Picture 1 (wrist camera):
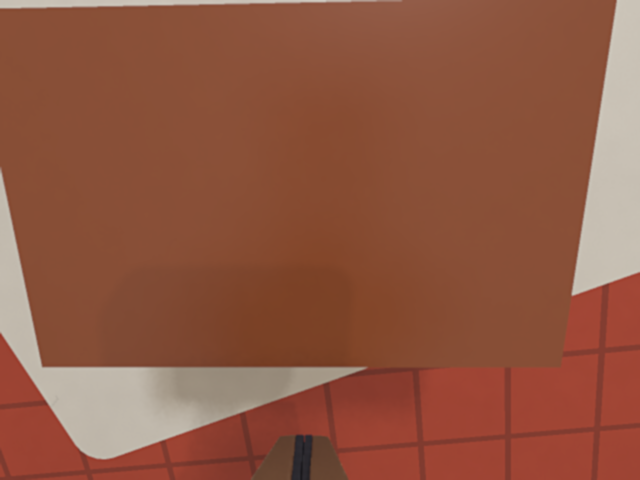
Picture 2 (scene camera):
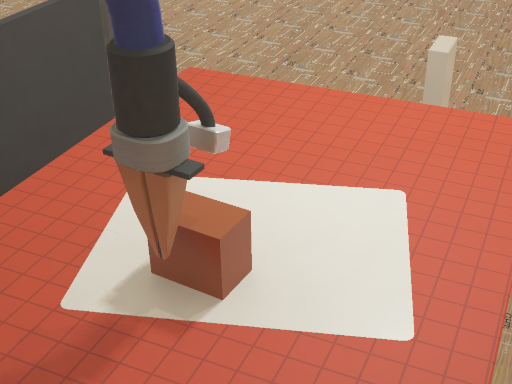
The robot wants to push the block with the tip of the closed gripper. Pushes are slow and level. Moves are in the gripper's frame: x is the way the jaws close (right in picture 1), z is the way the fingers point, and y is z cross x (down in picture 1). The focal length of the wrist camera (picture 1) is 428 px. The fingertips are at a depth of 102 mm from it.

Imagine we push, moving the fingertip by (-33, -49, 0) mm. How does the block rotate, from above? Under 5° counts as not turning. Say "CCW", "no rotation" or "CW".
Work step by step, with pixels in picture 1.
The push goes from (304, 442) to (145, 246).
In picture 1, it goes mostly up.
The center of mass is at (305, 176). Projected to the push's height, it's at (300, 188).
The push's line passes left of the center of mass.
Pushing up, left of the center of mass, turns it clockwise.
Answer: CW

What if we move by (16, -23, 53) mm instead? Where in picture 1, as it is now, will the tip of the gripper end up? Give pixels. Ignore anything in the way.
(357, 274)

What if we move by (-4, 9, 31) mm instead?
(297, 396)

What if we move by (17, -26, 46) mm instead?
(361, 275)

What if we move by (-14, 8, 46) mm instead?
(270, 366)

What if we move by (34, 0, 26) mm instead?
(424, 379)
